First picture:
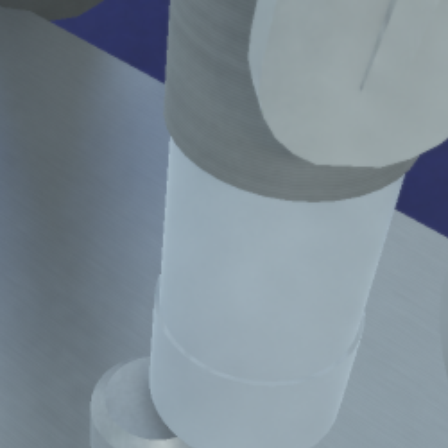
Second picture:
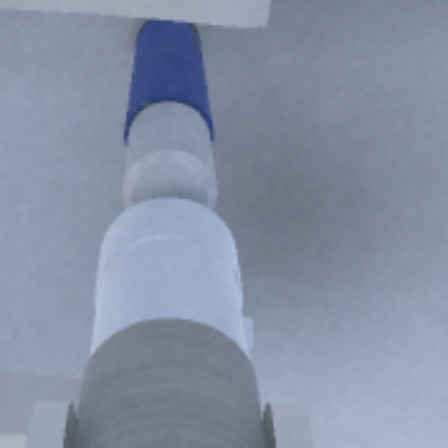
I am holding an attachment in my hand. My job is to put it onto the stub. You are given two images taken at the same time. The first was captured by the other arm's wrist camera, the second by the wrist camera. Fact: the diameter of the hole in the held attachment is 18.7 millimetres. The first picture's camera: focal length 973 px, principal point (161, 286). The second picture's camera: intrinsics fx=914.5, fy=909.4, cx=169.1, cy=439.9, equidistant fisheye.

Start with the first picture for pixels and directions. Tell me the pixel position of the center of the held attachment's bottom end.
(244, 383)
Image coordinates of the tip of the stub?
(156, 396)
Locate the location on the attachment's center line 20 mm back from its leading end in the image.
(262, 286)
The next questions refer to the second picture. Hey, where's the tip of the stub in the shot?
(169, 197)
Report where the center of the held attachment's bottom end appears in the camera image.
(168, 258)
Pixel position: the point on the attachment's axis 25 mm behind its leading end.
(168, 323)
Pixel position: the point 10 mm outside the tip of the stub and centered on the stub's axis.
(169, 218)
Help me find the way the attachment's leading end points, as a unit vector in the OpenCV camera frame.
[0.00, -0.62, 0.79]
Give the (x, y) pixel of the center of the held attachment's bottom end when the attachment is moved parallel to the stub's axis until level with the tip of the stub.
(168, 254)
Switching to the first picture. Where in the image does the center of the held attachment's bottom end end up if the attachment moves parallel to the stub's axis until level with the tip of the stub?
(243, 392)
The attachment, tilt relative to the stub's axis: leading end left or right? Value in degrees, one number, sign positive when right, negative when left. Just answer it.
0
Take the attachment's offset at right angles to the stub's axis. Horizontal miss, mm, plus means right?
12 mm
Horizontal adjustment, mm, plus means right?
-12 mm
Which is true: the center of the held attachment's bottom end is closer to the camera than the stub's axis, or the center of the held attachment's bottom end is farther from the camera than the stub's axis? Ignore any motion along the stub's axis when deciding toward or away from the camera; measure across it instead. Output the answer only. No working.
Farther
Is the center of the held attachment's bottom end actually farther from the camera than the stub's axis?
Yes
